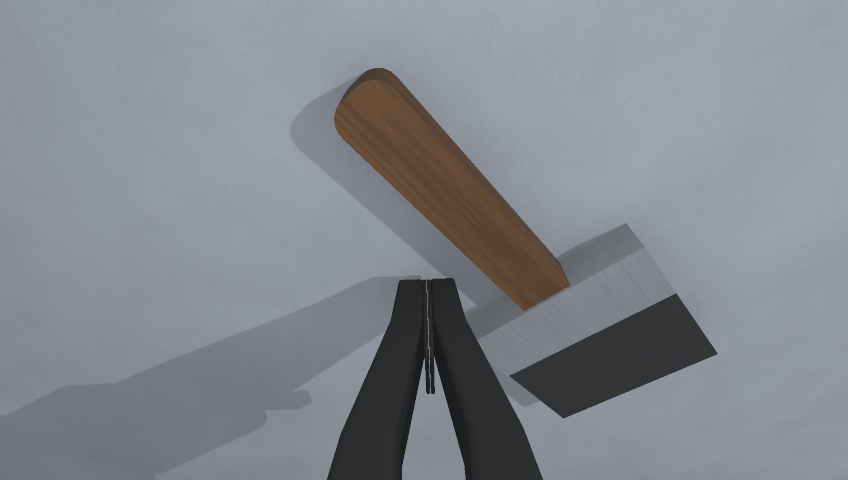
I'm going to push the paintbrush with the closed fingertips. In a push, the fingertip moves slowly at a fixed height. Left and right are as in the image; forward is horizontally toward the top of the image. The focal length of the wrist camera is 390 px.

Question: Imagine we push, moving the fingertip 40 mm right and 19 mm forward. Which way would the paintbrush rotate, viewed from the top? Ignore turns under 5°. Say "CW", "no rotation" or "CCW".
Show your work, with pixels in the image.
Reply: The push goes from [427, 298] to [551, 255].
In the image, it goes mostly right.
The center of mass is at [557, 302]. Projected to the push's height, it's at [559, 307].
The push's line passes above the center of mass.
Pushing right, above the center of mass, turns it clockwise.
Answer: CW
